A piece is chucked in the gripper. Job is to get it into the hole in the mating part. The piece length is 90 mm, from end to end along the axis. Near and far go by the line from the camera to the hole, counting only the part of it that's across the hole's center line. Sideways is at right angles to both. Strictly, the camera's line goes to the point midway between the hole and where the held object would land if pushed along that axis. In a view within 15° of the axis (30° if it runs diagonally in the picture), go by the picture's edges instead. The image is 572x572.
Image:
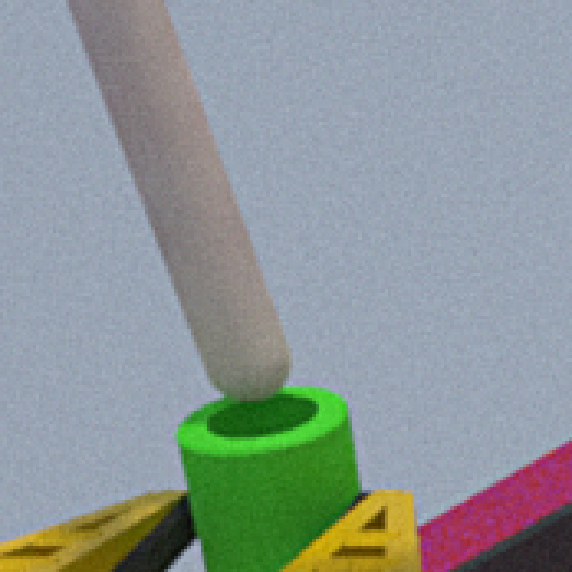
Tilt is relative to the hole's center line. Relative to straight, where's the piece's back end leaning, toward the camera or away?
It's leaning away from the camera.

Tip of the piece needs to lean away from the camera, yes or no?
Yes

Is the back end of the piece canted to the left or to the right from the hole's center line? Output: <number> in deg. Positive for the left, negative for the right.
9

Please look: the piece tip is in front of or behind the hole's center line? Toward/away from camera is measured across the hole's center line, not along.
Behind

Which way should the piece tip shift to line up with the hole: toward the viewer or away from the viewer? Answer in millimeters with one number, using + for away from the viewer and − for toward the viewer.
-3

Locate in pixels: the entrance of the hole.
(263, 416)

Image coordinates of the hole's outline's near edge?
(267, 436)

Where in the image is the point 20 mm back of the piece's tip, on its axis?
(197, 223)

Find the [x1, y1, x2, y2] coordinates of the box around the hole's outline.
[206, 394, 319, 439]

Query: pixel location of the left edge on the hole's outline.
(206, 426)

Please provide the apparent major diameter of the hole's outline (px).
114

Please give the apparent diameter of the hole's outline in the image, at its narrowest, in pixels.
40

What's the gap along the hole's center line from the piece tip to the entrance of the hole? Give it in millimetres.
1 mm

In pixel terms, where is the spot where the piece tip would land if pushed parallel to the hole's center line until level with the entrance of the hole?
(263, 403)
